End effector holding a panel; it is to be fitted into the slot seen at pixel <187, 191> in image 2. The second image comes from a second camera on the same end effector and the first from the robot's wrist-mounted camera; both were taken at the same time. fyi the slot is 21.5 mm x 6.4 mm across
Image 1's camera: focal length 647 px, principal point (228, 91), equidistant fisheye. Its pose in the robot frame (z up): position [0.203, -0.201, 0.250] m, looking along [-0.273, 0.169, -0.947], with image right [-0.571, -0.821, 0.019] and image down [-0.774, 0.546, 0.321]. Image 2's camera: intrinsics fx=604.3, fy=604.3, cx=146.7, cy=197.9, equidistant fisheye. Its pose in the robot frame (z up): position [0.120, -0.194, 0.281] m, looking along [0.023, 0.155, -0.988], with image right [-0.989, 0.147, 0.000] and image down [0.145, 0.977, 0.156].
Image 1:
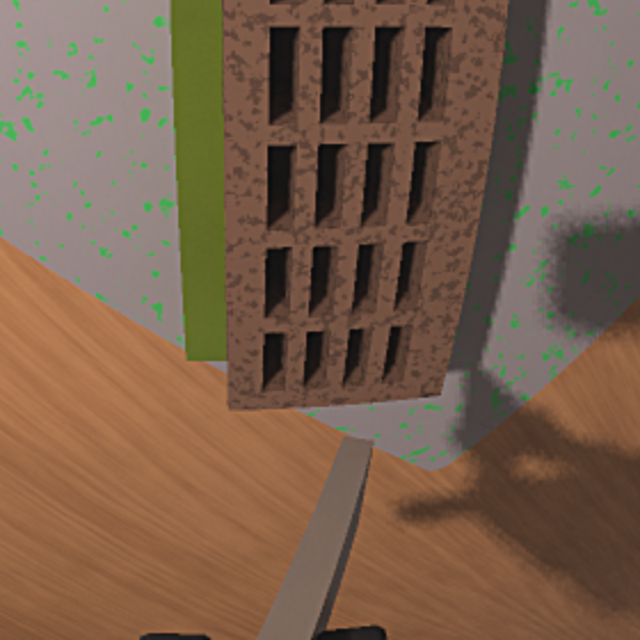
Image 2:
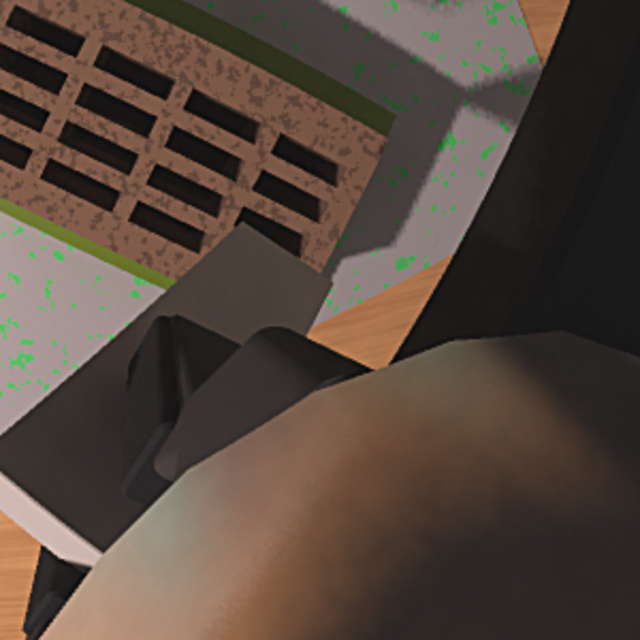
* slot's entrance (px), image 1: (323, 282)
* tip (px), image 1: (351, 482)
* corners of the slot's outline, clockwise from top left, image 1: (312, 246), (339, 245), (332, 316), (307, 317)
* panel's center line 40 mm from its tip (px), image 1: (307, 607)
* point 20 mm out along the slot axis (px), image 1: (336, 335)
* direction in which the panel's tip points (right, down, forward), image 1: [0.32, 0.06, 0.94]
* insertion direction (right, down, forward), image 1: [-0.02, -0.32, 0.95]
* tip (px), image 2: (280, 263)
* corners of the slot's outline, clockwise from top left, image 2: (155, 162), (228, 197), (217, 218), (145, 184)
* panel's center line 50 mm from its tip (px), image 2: (163, 411)
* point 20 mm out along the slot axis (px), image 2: (192, 203)
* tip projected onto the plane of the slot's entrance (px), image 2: (242, 216)
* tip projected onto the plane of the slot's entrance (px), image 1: (320, 334)
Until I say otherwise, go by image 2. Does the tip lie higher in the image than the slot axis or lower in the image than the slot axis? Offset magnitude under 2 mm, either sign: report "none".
lower
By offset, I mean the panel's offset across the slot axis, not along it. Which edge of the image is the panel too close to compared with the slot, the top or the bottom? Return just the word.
bottom
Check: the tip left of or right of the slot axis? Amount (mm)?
right, 15 mm
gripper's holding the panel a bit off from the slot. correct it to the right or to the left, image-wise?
to the left
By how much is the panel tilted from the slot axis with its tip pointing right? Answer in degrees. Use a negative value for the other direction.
28
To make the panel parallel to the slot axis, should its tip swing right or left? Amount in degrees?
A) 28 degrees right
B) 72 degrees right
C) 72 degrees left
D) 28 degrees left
D
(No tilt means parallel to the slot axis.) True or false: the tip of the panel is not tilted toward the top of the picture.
False
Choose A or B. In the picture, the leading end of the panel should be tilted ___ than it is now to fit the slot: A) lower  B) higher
A
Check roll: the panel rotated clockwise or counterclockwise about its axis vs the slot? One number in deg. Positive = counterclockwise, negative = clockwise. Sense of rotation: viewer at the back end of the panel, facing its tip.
-2
